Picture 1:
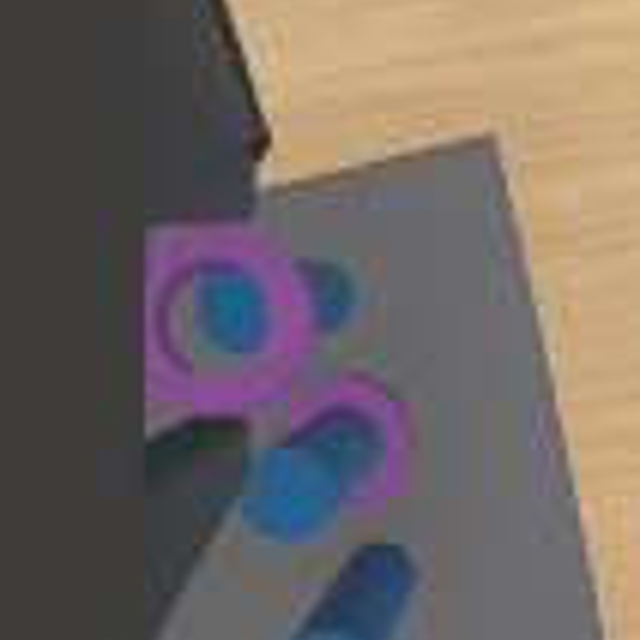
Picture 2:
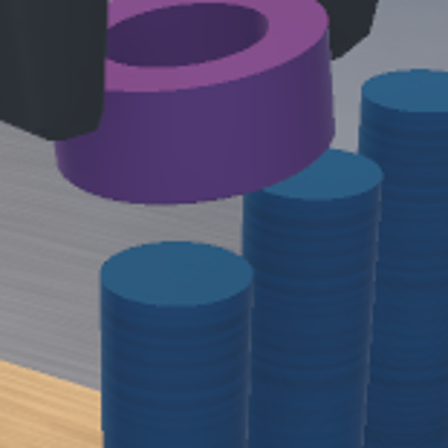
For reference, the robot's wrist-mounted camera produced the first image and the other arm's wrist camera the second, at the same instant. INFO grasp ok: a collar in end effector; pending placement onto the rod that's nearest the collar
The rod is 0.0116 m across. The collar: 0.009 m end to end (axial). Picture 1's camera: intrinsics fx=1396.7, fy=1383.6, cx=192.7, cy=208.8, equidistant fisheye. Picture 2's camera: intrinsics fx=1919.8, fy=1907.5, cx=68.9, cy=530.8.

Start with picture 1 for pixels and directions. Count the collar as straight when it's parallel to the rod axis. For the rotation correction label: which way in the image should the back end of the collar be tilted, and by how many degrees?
Left, 3°

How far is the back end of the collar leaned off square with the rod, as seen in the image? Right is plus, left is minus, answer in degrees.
3°

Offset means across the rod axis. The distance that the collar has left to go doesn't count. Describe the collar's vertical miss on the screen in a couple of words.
Too far down

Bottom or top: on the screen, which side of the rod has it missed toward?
bottom

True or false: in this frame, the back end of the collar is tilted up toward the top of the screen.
True

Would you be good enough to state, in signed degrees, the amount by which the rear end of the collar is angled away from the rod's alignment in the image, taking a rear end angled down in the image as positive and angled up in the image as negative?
-6°
